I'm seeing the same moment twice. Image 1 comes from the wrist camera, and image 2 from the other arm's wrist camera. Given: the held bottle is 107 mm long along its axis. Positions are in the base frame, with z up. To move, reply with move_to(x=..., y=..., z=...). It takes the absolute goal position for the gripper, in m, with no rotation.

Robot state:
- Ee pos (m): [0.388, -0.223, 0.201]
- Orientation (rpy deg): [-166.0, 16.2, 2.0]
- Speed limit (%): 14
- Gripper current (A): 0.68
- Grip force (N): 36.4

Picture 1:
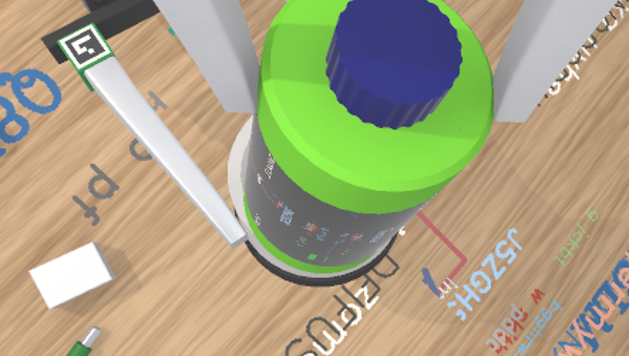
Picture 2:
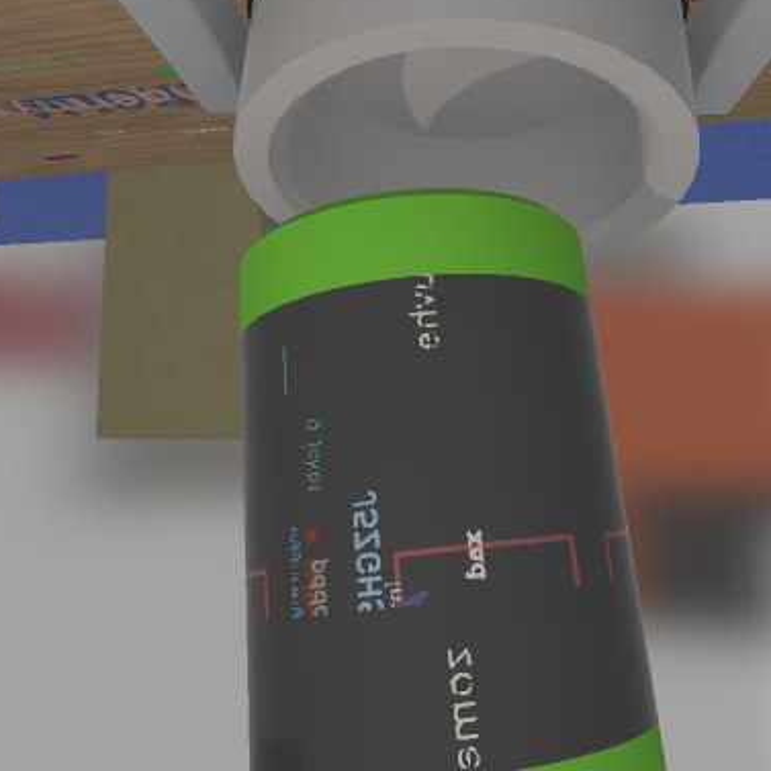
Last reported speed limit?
14%
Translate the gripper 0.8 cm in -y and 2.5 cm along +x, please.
move_to(x=0.413, y=-0.231, z=0.201)
